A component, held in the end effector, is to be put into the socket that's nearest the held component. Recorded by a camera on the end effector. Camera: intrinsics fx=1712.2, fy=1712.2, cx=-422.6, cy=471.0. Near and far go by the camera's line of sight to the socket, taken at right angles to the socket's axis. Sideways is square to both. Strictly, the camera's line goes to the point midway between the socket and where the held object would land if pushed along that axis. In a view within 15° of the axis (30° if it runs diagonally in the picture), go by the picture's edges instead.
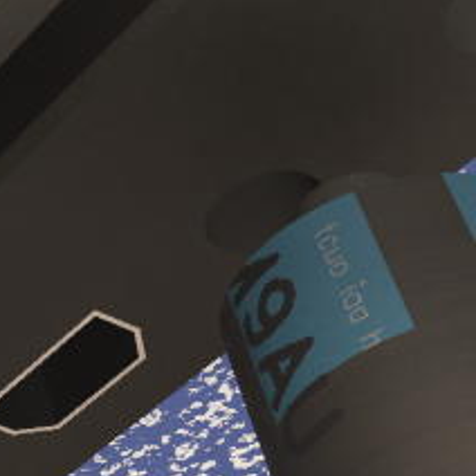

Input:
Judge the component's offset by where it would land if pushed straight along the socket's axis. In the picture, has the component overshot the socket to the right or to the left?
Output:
It has overshot to the right.
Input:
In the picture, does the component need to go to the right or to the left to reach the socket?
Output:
It needs to go to the left.
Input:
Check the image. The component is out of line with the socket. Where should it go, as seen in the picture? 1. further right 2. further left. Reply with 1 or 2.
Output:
2
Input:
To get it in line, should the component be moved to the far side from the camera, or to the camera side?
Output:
To the far side from the camera, 5.1 mm.
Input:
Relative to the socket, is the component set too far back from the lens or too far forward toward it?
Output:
Too far forward toward the lens, 5.1 mm.
